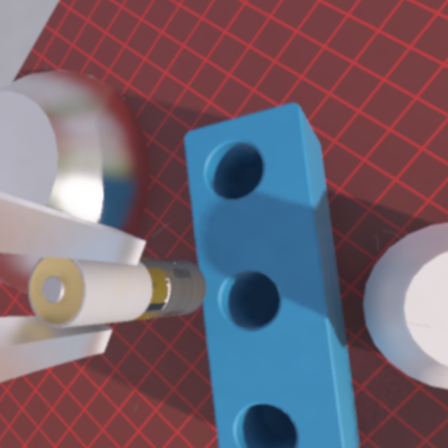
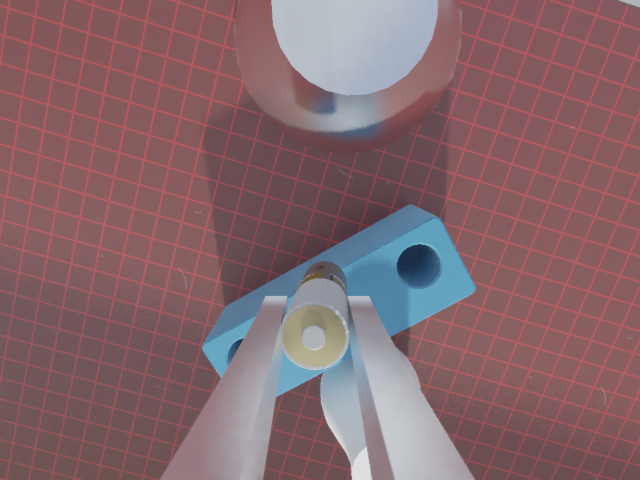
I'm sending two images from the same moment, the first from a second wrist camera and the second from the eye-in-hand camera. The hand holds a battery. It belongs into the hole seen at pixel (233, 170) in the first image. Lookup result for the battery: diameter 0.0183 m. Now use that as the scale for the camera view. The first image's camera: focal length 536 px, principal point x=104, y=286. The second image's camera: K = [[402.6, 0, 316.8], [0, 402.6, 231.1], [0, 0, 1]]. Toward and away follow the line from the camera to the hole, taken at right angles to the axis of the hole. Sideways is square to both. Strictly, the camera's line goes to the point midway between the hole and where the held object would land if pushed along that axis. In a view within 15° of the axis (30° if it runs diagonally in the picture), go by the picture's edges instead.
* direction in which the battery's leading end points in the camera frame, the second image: [0.06, -0.09, 0.99]
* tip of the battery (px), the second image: x=324, y=282
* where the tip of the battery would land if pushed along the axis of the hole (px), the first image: x=195, y=288
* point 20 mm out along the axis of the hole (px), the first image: x=216, y=157
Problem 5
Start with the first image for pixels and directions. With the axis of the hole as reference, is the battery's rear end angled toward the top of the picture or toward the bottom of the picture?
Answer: down
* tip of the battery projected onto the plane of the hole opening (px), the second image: x=324, y=273
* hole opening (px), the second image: x=419, y=266
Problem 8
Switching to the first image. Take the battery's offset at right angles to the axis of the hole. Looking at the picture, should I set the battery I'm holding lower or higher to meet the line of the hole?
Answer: higher
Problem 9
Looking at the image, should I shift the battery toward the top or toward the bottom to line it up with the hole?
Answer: Shift it toward the top of the image.
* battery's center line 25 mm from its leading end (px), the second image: x=321, y=297
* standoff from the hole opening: 14.0 mm
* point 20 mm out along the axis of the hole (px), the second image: x=431, y=279
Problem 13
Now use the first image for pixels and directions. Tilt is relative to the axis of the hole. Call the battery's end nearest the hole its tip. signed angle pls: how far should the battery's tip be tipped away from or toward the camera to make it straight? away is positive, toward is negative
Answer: +5°
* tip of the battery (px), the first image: x=181, y=287
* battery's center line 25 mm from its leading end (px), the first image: x=143, y=288
